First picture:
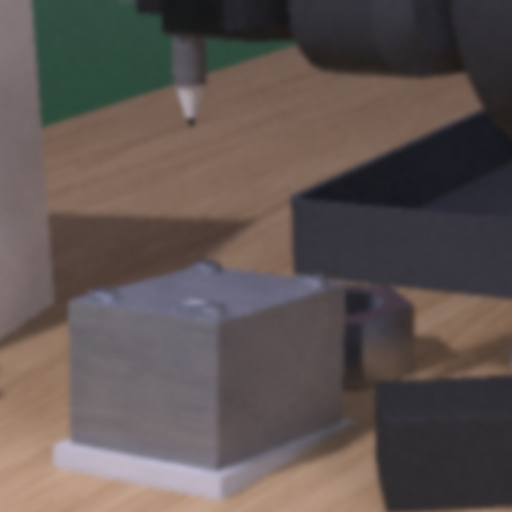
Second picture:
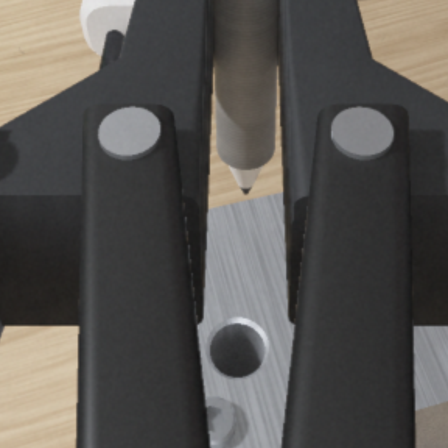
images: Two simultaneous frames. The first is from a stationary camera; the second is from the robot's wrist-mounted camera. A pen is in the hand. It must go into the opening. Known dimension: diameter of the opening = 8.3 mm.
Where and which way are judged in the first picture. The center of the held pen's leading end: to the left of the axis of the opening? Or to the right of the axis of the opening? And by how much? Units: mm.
0.0 mm

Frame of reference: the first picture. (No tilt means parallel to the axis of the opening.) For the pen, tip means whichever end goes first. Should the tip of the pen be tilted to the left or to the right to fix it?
The tip should be tilted to the left.

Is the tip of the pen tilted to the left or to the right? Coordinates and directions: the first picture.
The tip is tilted to the right.

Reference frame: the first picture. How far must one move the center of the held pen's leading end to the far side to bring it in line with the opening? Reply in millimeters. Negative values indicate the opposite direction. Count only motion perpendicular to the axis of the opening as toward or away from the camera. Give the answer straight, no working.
-0.9

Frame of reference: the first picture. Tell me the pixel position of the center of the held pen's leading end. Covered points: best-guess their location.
(191, 127)

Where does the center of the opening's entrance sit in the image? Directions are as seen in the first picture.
(190, 304)

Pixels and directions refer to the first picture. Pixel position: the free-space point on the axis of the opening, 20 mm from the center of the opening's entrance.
(191, 211)

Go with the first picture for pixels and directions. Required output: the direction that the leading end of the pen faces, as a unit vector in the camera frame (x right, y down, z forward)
[0.05, 0.94, 0.34]

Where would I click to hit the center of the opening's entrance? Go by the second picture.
(237, 348)

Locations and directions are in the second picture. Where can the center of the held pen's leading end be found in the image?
(245, 192)

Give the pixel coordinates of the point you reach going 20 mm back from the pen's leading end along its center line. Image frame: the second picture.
(245, 80)

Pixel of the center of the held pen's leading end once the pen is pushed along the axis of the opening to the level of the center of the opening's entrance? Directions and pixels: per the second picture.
(240, 343)

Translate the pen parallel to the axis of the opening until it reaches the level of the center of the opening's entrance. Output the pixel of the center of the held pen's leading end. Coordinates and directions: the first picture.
(190, 304)

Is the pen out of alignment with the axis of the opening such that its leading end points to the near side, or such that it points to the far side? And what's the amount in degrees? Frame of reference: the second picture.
near side, 2°
